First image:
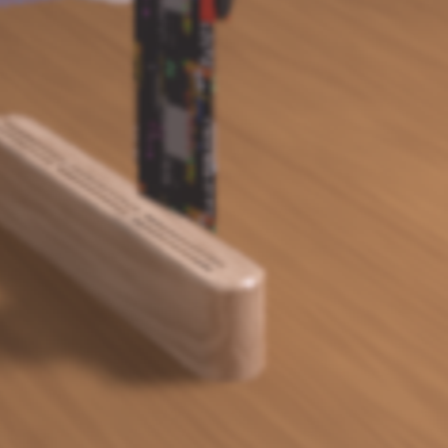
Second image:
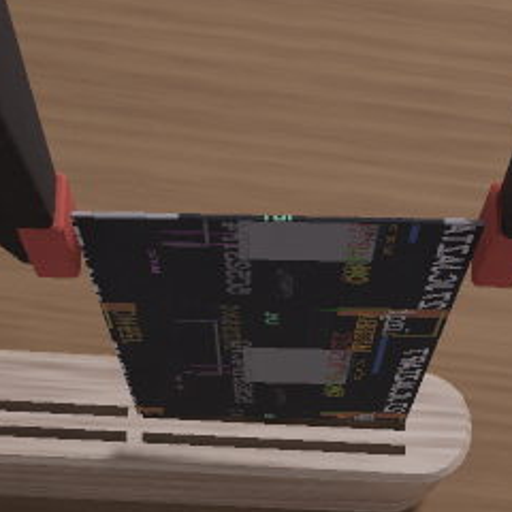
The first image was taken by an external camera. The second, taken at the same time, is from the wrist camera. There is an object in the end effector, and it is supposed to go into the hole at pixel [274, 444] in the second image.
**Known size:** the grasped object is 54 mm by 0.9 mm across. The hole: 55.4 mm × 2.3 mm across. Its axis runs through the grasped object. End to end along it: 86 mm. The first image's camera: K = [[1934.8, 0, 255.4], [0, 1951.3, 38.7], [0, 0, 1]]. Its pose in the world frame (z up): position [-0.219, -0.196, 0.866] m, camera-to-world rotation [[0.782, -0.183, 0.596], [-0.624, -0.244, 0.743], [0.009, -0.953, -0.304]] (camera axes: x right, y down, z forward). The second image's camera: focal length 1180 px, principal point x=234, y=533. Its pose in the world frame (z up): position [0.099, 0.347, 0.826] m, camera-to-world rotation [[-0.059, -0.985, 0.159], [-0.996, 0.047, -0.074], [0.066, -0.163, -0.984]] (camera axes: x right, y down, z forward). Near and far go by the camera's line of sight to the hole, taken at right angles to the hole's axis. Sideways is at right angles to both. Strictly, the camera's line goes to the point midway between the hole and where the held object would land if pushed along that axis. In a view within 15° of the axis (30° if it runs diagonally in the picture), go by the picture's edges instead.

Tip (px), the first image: x=175, y=213
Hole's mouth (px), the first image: x=169, y=243
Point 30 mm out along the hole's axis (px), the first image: x=169, y=164
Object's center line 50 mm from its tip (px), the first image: x=172, y=76
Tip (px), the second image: x=271, y=415
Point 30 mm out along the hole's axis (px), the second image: x=290, y=405
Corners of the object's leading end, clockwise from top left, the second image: x=144, y=410, x=398, y=416, x=398, y=421, x=144, y=414
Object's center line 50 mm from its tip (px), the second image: x=273, y=322
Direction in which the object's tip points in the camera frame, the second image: [0.02, 0.20, 0.98]
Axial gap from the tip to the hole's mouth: 10 mm
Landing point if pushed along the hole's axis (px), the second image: x=266, y=428
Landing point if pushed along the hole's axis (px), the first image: x=175, y=239
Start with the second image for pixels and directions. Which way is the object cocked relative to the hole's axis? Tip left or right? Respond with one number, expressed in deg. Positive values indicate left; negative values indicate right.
-6
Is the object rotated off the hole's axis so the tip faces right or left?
Right
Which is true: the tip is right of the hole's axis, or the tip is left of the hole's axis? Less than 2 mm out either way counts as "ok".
Left
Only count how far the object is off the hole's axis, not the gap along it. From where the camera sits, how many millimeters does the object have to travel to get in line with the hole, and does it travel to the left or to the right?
3 mm, to the right
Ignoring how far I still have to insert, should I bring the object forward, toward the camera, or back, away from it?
I should bring it forward.
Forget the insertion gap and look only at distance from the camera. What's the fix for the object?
Move it toward the camera.
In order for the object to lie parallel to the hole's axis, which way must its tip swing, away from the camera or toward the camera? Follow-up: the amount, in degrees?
0°
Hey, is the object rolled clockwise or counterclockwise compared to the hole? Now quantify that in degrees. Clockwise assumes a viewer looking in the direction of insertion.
0°
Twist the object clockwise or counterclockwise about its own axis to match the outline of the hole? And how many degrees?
0°
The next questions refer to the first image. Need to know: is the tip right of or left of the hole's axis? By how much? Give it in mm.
Right, 2 mm
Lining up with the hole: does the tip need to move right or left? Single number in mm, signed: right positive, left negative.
-2
